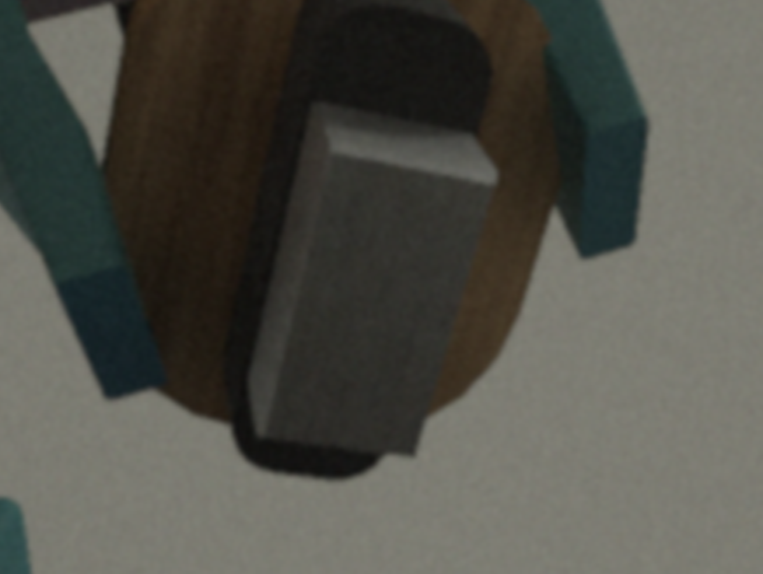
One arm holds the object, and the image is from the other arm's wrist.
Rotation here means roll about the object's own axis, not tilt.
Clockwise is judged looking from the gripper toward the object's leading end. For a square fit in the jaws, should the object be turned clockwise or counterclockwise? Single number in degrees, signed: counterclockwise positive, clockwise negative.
-26
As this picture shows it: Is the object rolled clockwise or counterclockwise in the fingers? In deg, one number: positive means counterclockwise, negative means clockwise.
-26
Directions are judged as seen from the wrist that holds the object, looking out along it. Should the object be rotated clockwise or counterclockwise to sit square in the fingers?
Clockwise
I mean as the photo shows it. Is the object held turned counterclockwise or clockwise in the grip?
Clockwise
